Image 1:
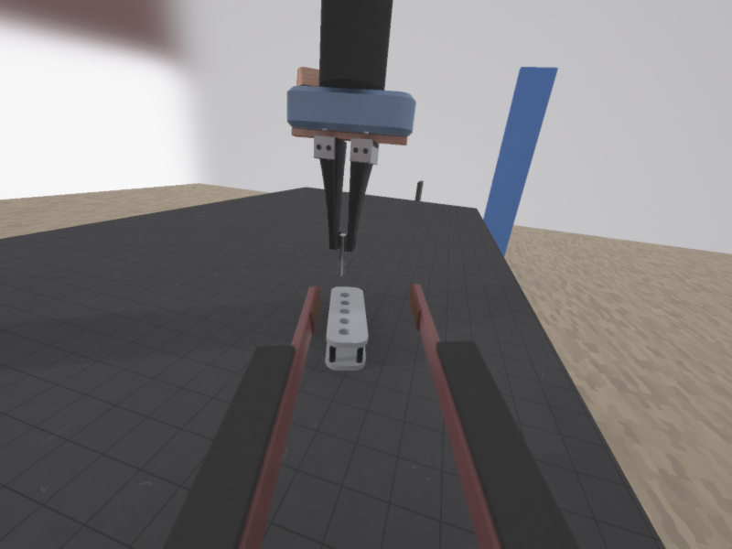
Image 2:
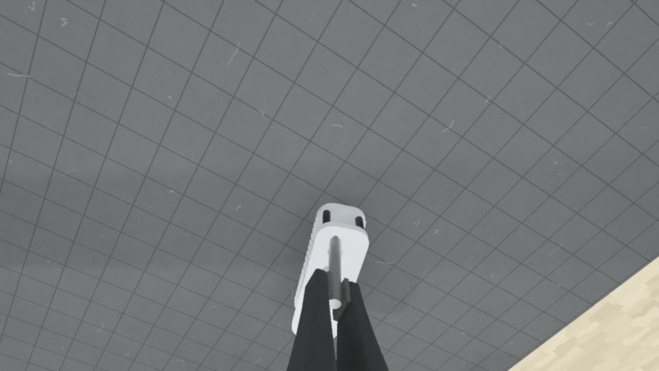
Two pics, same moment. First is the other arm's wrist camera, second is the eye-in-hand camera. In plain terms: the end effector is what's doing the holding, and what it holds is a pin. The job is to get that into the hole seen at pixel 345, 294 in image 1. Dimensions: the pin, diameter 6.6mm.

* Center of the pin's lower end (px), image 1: (341, 276)
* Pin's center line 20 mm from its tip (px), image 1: (342, 258)
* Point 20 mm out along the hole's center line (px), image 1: (346, 276)
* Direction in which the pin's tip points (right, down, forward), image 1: [-0.09, 0.88, 0.47]
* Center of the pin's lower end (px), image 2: (335, 236)
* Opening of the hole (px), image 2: (334, 252)
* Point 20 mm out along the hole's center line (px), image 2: (335, 275)
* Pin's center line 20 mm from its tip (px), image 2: (334, 263)
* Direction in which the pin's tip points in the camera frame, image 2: [0.03, -0.56, 0.83]
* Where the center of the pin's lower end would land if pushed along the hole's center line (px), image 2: (335, 224)
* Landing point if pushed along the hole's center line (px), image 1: (340, 286)
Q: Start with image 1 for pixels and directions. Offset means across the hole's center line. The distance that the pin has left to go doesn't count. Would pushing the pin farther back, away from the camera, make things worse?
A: Yes
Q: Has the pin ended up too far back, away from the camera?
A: Yes
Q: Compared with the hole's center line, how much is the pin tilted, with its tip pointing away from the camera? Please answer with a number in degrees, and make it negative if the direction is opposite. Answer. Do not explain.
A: 5.7
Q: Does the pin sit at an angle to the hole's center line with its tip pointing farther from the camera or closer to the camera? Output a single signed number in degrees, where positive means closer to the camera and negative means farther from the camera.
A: -5.7
